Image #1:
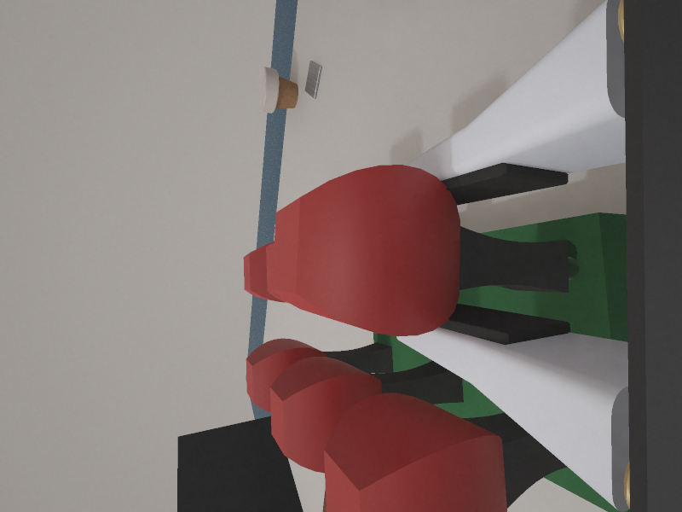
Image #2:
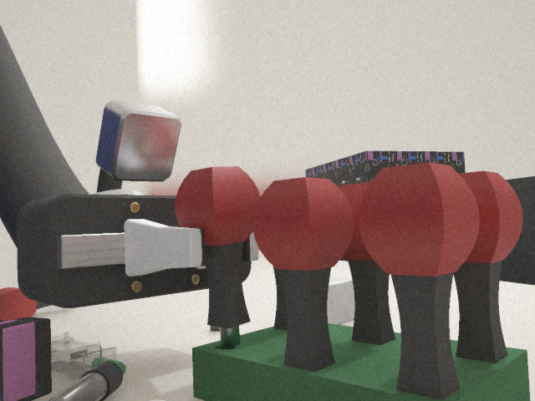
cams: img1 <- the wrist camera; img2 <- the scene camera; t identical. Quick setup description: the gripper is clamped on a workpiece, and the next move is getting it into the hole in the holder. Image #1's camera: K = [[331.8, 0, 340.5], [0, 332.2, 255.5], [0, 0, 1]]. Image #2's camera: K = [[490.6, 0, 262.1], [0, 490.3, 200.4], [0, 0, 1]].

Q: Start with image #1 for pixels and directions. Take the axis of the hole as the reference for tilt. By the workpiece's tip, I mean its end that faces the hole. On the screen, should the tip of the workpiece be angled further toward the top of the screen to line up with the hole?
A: Yes
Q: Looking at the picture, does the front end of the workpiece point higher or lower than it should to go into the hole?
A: lower
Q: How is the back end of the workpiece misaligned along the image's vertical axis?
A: Tilted up
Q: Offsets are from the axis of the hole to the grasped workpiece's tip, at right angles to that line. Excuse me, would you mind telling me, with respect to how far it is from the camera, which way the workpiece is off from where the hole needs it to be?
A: Too near the camera
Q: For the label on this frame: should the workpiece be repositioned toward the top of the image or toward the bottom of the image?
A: Top
